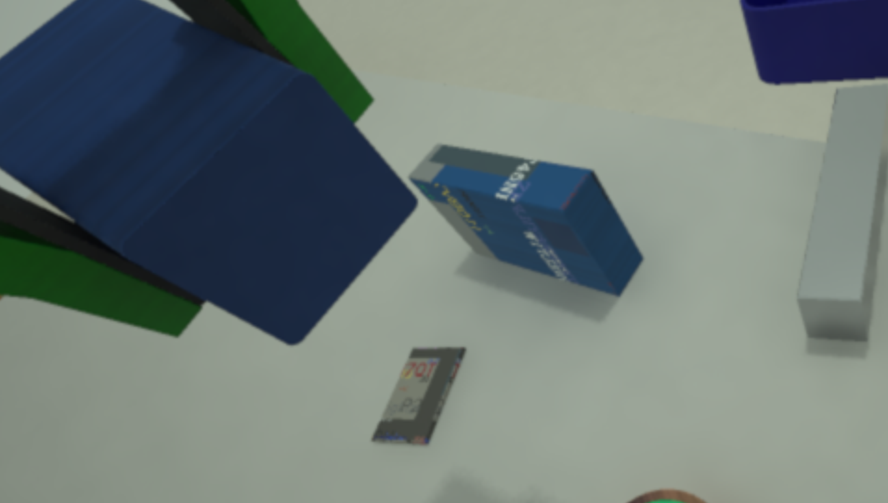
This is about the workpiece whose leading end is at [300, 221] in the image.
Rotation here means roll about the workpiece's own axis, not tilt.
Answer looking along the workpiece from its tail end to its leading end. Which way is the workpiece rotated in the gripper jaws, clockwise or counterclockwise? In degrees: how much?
Counterclockwise, 4°

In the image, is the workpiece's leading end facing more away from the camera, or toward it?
Toward

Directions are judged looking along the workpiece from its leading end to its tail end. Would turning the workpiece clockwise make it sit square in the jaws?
No

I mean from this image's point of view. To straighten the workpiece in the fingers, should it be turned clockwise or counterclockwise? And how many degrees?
Counterclockwise, 4°
